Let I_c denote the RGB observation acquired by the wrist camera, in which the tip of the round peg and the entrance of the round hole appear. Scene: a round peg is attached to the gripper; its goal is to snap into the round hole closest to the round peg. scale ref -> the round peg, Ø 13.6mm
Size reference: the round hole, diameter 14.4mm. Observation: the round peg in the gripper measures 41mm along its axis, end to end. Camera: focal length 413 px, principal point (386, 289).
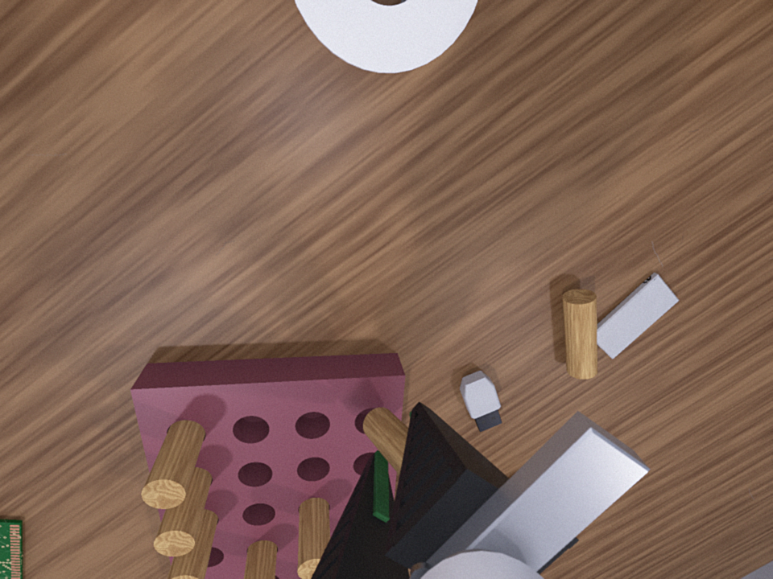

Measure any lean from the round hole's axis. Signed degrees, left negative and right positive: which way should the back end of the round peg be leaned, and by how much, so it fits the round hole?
-16°
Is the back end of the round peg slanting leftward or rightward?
It slants rightward.
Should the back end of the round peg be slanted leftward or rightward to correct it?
It should be slanted leftward.
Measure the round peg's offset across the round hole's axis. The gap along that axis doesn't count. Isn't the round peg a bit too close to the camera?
Yes
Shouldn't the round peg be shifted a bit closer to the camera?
No
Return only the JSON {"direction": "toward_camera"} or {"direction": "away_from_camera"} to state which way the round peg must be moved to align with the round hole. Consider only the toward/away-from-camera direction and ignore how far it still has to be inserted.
{"direction": "away_from_camera"}
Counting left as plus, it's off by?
-2.8 mm
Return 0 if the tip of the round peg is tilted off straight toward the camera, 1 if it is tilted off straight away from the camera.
1
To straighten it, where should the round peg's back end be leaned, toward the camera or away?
It should be leaned away from the camera.
